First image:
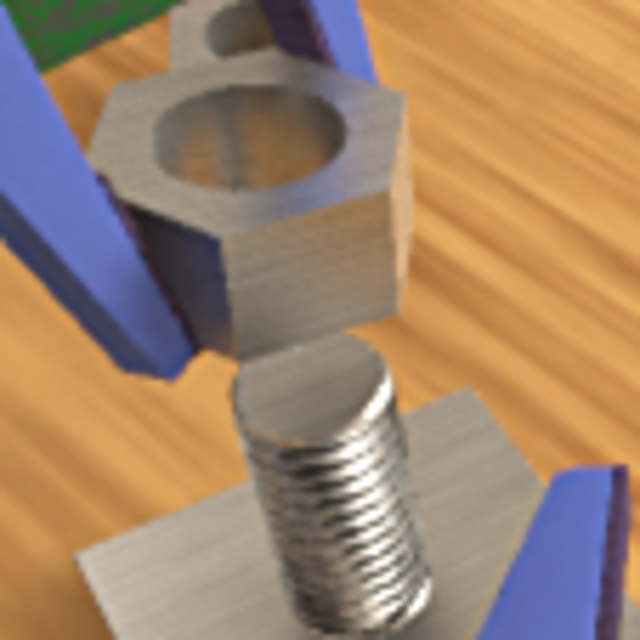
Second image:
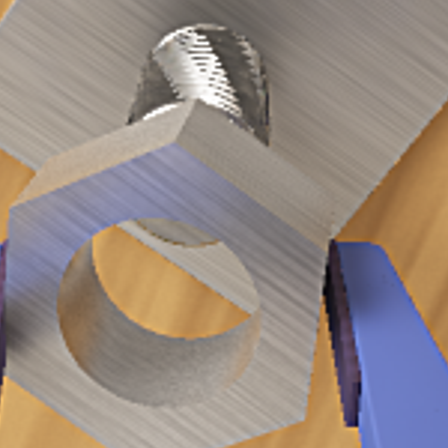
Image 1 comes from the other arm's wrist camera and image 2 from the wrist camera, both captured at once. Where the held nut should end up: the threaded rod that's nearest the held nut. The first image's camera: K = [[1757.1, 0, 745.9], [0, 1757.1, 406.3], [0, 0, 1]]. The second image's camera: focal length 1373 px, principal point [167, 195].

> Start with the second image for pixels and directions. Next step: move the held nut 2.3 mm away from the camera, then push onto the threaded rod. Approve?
No. That move goes the wrong way. Swing the held nut's rear end 6° right, pivoting on its leading end. Shift the held nut 2.3 mm toward the camera. Then slide it straight on.
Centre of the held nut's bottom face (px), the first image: [265, 261]
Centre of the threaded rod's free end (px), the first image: [310, 382]
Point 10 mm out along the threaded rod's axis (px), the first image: [295, 322]
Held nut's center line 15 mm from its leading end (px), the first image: [250, 150]
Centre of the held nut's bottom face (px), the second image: [183, 253]
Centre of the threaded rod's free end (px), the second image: [192, 177]
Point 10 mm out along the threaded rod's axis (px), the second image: [188, 206]
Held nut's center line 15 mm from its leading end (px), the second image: [161, 307]
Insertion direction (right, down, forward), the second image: [0.06, -0.35, 0.93]
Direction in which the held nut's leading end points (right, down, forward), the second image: [0.16, -0.33, 0.93]
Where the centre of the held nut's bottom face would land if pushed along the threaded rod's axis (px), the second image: [191, 195]
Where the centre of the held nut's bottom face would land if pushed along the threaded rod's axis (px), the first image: [293, 376]

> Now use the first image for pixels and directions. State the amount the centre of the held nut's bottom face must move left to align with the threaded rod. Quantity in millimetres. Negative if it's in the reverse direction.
-1.7

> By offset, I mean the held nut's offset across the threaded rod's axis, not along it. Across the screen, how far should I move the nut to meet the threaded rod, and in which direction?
1.7 mm to the right
